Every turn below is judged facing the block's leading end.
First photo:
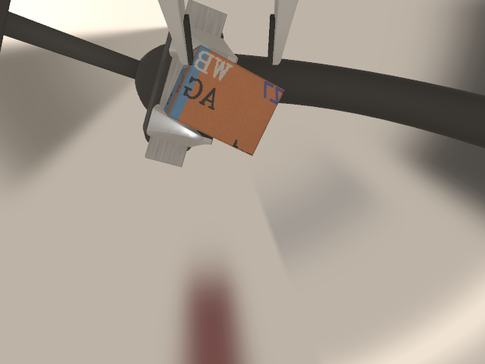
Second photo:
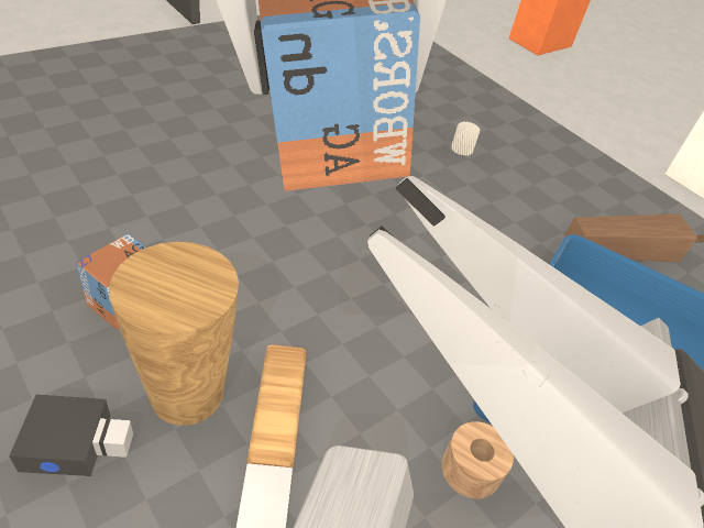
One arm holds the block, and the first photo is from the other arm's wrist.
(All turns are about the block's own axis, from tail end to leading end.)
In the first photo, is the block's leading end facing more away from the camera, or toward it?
Toward

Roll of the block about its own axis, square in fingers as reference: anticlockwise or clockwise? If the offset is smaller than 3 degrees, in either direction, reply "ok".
Clockwise

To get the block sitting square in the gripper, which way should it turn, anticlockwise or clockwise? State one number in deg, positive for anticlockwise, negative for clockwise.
+9
